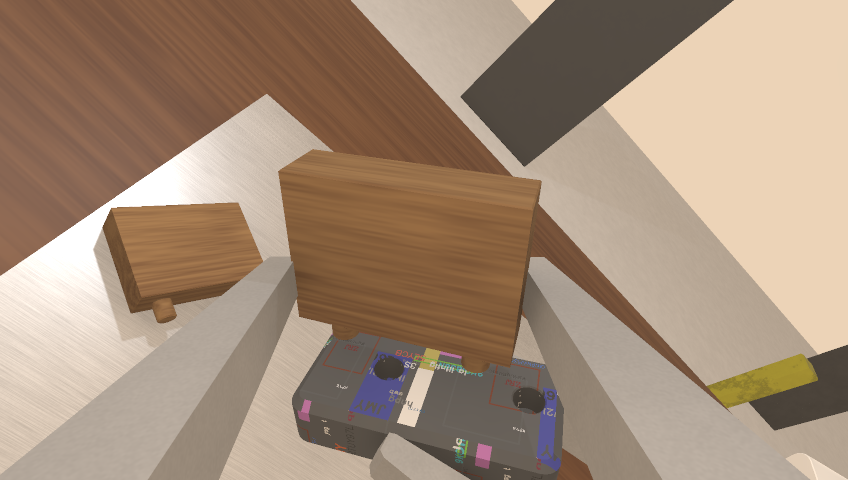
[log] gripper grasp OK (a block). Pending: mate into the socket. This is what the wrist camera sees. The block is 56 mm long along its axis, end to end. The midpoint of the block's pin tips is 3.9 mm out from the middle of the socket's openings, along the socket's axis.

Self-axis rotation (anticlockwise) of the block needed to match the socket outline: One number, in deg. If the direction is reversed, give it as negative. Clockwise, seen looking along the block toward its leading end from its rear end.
+2

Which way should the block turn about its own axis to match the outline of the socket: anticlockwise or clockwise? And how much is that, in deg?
anticlockwise, 2°

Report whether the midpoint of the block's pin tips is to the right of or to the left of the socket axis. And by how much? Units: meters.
left, 0.0145 m

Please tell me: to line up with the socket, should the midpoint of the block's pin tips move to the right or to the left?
right

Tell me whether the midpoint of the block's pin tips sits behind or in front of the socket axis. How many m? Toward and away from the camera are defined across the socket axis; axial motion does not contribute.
behind, 0.0096 m

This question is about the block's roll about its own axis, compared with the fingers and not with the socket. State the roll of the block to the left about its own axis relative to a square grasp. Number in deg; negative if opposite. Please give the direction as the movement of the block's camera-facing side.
+20

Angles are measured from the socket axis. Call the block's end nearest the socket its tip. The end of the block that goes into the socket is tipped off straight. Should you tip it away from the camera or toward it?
away

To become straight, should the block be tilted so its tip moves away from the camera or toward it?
It should be tilted so its tip moves away from the camera.
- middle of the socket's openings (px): [456, 382]
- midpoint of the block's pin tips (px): [408, 347]
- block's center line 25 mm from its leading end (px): [408, 279]
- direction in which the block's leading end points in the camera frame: [-0.02, 0.87, 0.50]
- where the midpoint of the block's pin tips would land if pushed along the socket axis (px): [408, 356]
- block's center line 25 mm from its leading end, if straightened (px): [407, 281]
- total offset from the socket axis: 0.0174 m
